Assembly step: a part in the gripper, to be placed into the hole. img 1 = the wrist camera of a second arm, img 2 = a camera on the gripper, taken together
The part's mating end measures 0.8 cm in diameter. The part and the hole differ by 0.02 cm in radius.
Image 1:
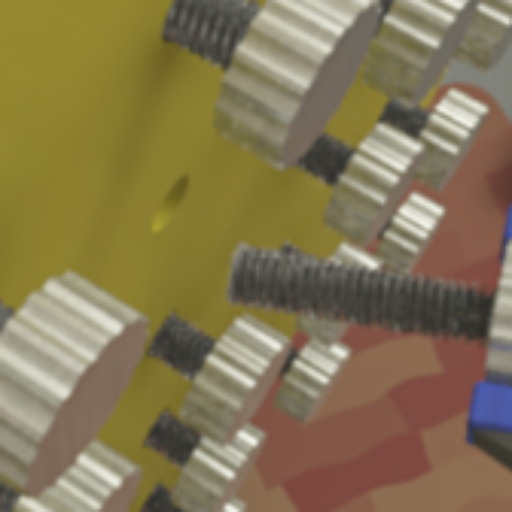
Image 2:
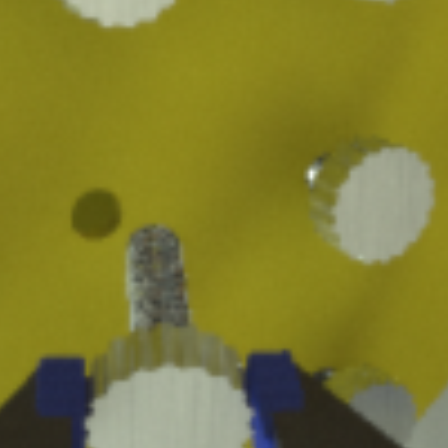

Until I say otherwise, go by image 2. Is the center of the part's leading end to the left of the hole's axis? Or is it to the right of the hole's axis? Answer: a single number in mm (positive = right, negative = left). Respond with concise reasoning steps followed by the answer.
Tip at (153, 245), hole at (96, 214)
Gap along the axis ≈ 12.4 mm
Pushed straight in, it lands at (125, 219)
Its miss has a component of 28.5 px right
Scale that way ≈ 6.1 px/mm
Offset = 28.5 / 6.1 = 4.7 mm
Answer: 4.7

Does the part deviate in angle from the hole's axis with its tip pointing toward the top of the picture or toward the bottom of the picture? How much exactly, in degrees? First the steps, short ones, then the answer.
Tip at (153, 245)
30 mm back along its center line: (165, 376)
If it were straight, that would be at (242, 329)
The difference has a component of 42.5 px toward the bottom of the picture
At about 7.27 px/mm, that's 42.5 / 7.27 = 5.8 mm
Its rear end leans asin(5.8 / 30) = 11° that way, so its tip points toward the top of the picture
Answer: Up, 11°
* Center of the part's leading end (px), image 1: (234, 273)
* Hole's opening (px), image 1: (171, 203)
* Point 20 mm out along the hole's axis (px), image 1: (304, 282)
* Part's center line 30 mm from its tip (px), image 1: (480, 316)
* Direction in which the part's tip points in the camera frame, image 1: [-0.94, -0.16, 0.29]
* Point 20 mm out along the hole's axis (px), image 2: (141, 260)
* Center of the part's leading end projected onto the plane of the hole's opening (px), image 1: (151, 223)

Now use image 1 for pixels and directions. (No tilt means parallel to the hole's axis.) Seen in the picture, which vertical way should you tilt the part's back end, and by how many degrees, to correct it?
Down, 21°

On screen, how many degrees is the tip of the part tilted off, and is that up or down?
21°, down
